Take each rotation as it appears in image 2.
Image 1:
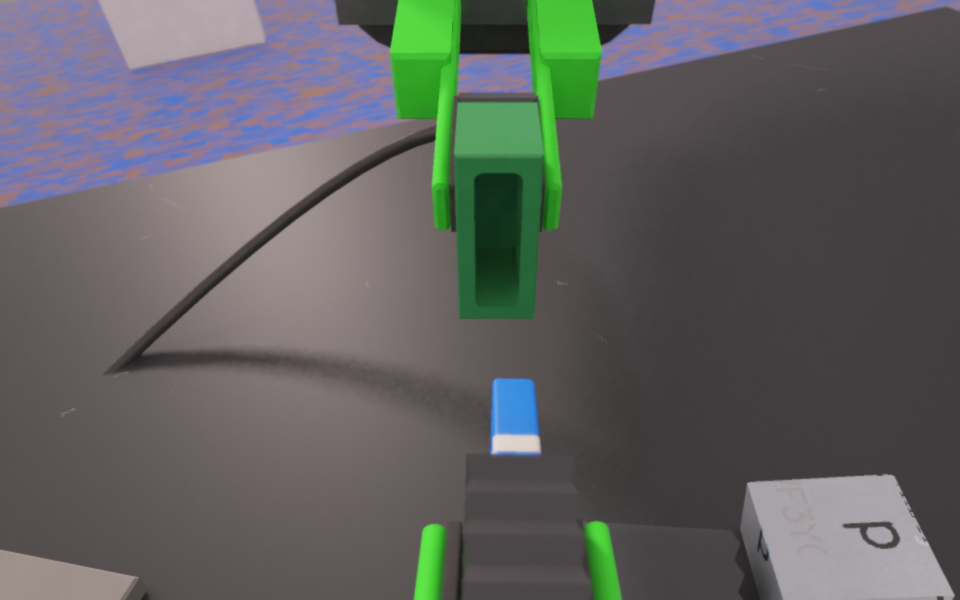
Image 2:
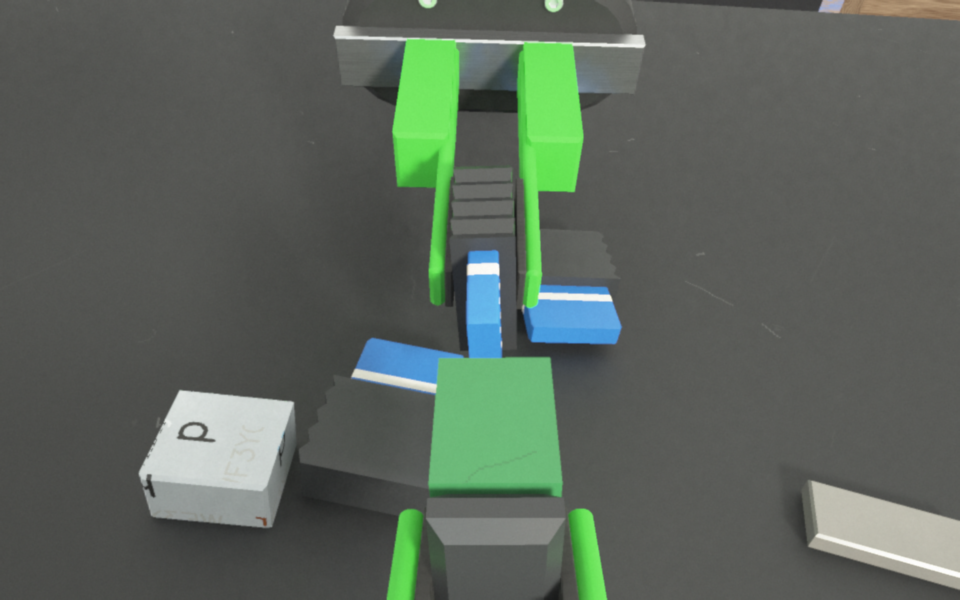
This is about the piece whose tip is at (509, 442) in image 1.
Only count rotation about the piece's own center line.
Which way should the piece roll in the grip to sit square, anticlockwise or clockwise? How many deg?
clockwise, 4 deg

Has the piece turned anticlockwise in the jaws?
yes
